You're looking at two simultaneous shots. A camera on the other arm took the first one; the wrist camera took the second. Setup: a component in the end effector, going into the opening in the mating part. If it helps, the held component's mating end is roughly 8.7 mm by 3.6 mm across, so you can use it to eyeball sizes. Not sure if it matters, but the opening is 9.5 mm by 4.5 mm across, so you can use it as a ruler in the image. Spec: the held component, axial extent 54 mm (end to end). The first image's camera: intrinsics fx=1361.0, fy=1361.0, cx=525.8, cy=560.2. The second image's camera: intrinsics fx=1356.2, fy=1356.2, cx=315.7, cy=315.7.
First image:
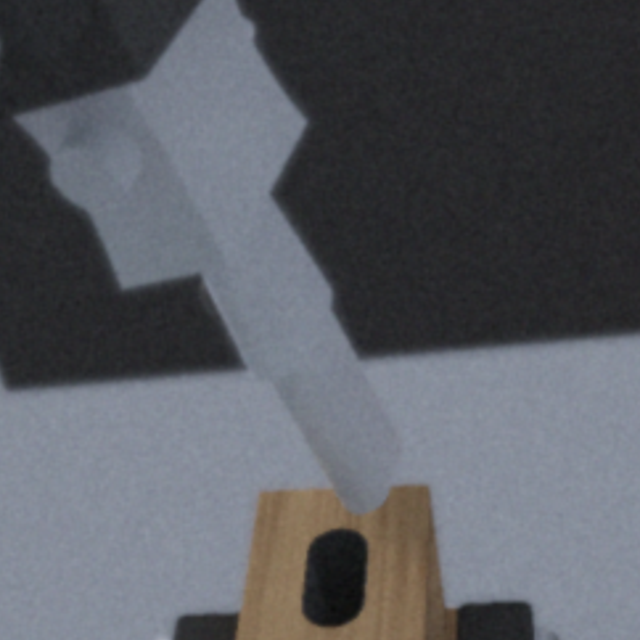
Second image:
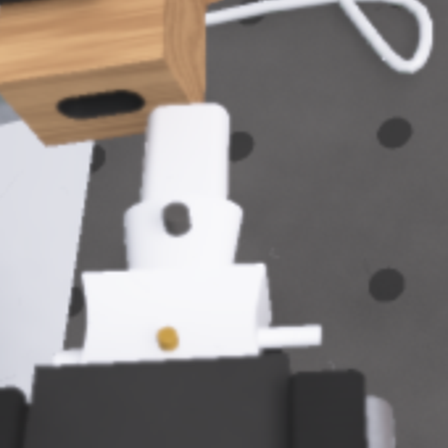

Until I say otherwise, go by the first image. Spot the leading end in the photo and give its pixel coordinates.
x=375, y=476
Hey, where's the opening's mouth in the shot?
x=335, y=576
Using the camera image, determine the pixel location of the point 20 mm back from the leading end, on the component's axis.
x=255, y=266
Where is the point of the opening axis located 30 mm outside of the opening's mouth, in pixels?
x=260, y=238
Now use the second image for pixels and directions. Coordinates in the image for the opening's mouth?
x=100, y=105
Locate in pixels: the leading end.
x=188, y=117
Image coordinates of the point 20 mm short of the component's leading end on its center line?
x=180, y=256
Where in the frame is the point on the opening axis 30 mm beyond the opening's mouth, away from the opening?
x=87, y=371
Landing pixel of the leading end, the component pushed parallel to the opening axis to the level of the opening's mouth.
x=188, y=106
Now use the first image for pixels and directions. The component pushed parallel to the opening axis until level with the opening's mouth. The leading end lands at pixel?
x=377, y=489
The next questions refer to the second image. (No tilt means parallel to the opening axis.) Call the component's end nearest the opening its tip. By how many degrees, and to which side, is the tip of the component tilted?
2° to the right
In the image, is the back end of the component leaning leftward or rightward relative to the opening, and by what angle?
Leftward, 2°
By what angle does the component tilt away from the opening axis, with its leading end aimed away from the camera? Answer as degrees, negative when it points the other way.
18
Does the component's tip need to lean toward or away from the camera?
It needs to lean toward the camera.
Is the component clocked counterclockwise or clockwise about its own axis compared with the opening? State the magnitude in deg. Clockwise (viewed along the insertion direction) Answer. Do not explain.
11 deg clockwise
